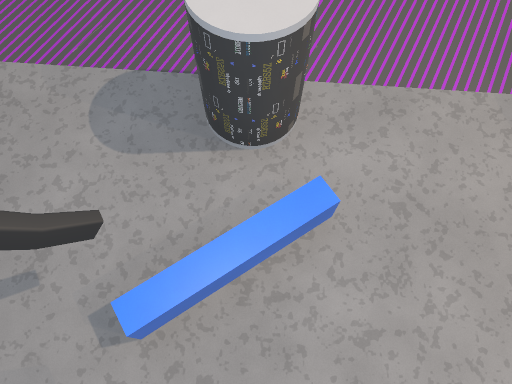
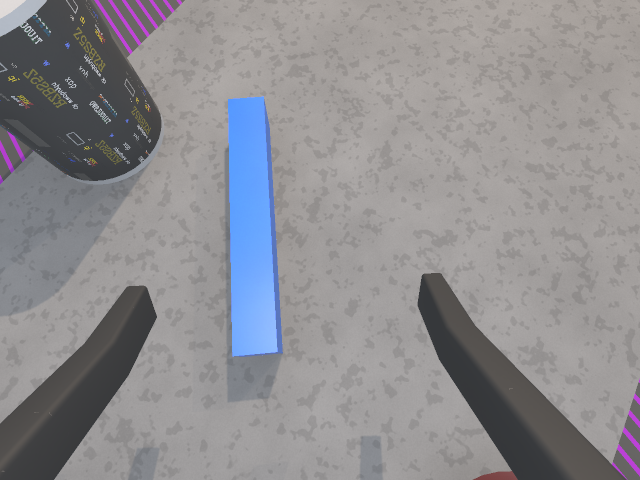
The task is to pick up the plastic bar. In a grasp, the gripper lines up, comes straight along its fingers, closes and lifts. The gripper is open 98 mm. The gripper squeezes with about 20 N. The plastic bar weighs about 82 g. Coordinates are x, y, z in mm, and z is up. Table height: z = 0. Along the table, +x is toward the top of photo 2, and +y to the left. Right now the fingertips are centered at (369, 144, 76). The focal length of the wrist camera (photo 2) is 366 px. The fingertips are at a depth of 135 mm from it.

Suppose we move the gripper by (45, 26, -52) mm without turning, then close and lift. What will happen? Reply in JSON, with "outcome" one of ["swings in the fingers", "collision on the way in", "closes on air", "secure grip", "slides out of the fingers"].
{"outcome": "secure grip"}

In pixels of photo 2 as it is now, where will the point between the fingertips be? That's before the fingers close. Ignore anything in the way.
(248, 229)

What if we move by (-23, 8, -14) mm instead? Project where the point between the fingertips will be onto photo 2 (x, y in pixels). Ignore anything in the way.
(266, 361)

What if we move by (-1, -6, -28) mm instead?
(306, 309)

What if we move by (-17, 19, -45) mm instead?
(252, 349)

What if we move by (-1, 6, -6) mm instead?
(273, 300)
